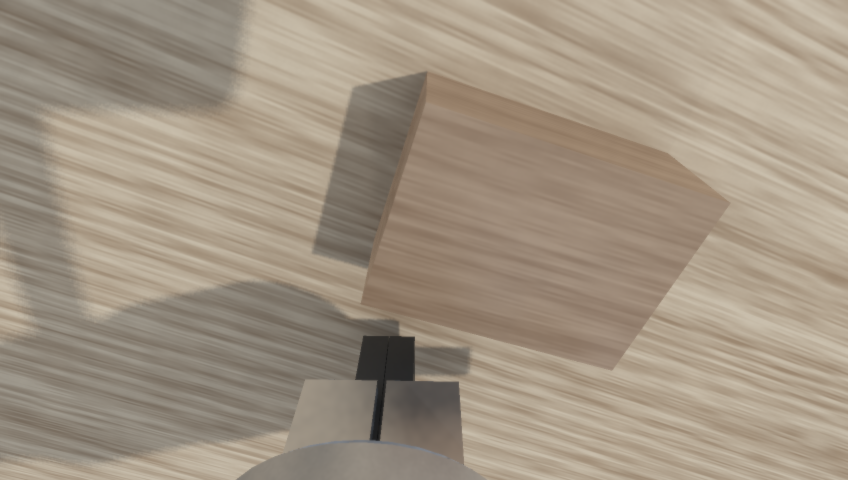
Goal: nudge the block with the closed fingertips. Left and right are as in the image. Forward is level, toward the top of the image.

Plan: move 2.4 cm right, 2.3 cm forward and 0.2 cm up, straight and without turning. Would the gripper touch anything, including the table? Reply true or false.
true
